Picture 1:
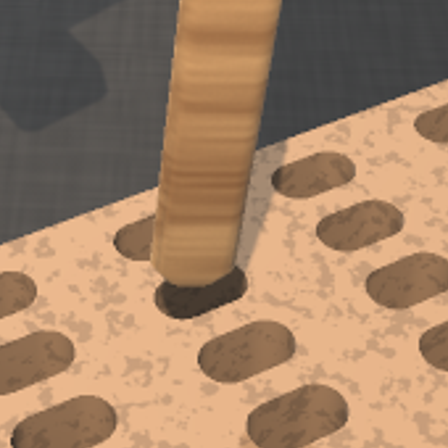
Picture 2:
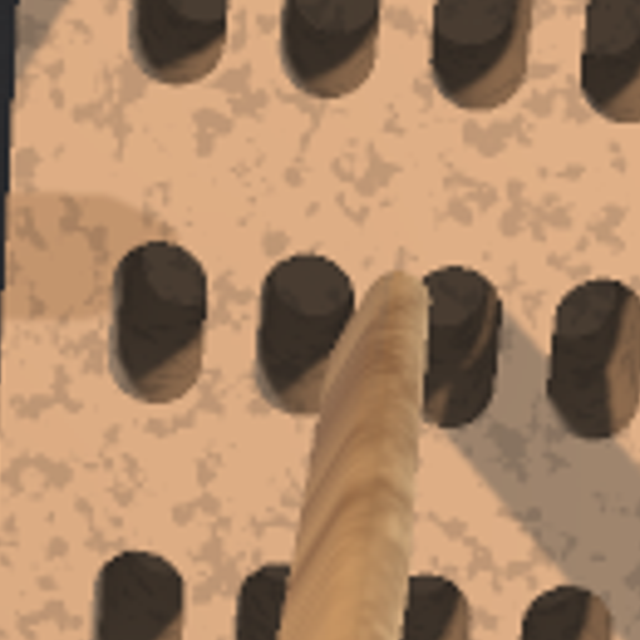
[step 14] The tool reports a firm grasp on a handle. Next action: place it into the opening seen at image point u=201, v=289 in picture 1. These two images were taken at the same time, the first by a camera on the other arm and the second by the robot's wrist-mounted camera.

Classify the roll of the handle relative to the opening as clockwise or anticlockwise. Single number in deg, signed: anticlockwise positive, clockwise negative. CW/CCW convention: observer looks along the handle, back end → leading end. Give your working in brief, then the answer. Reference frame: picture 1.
Across its leading end, its midline runs from (165, 276) to (215, 276)
Matched to the opening, that would run from (168, 284) to (212, 269)
So it's rolled about 24° clockwise
So: -24
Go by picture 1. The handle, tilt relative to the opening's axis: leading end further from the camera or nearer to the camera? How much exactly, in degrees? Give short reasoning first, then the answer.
If it were straight, the handle would be seen about 42° from end-on
It's seen about 43° from end-on
Its back end leans 43 - 42 = 1° further from the camera, so its leading end points nearer to the camera
So: 1 degree nearer
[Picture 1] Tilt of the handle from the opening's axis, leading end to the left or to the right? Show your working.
Leading end at (190, 276)
50 mm back along its center line: (224, 44)
If it were straight, that would be at (202, 44)
The difference has a component of 21.9 px to the right
At about 6.89 px/mm, that's 21.9 / 6.89 = 3.2 mm
Its back end leans asin(3.2 / 50) = 4° that way, so its leading end points to the left
So: left
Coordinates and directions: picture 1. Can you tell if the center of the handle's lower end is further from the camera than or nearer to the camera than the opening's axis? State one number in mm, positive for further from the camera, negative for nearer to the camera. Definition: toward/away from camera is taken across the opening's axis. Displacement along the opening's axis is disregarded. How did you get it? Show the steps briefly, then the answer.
Picture 1: leading end at (190, 276), opening at (201, 289)
Picture 2: leading end at (380, 320), opening at (451, 347)
Let g be the gap along the axis, d the offset away from picture 1's camera, and s the offset to the right in picture 1
s ≈ -2.0 mm
In picture 1 it looks 2.1 mm out along the axis: 0.66 g + 0.75 d = 2.1
In picture 2 it looks -7.0 mm across the axis (right is positive): 0.76 d - 0.65 s = -7.0
Solving: g = 15.6 mm, d = -10.9 mm
So: -10.9
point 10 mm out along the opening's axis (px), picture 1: (203, 252)
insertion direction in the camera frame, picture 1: [0.01, 0.77, 0.63]
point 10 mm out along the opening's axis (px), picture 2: (452, 379)
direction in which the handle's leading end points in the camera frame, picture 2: [0.04, -0.27, 0.96]
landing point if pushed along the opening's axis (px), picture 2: (381, 274)
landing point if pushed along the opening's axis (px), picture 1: (187, 335)
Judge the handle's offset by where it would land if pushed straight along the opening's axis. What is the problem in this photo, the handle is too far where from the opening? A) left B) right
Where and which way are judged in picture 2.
A
